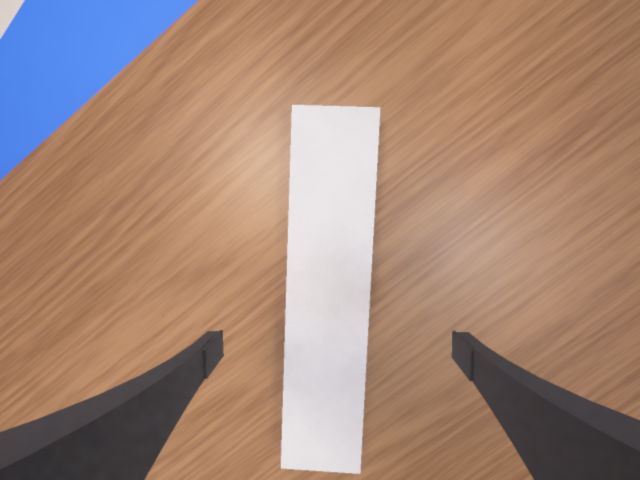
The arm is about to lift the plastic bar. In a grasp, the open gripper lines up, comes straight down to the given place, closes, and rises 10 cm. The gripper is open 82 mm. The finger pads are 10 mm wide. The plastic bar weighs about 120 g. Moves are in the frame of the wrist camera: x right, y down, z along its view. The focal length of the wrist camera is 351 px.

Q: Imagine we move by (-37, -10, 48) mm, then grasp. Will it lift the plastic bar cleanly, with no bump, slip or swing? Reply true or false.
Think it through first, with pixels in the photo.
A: Open fingertips: (176, 295) and (340, 295)
Their height above the table: 12 mm
Way in: a finger hits the plastic bar at (342, 288).
Answer: false

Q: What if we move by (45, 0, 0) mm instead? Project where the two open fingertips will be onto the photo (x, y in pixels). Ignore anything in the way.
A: (347, 342) and (579, 343)

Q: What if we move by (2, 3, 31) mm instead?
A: (246, 329) and (429, 330)

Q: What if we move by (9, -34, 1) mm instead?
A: (249, 250) and (476, 248)

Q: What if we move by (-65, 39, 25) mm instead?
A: (90, 415) and (276, 418)

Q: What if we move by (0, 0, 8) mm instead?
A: (229, 336) and (443, 337)

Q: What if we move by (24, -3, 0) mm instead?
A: (289, 335) and (519, 336)
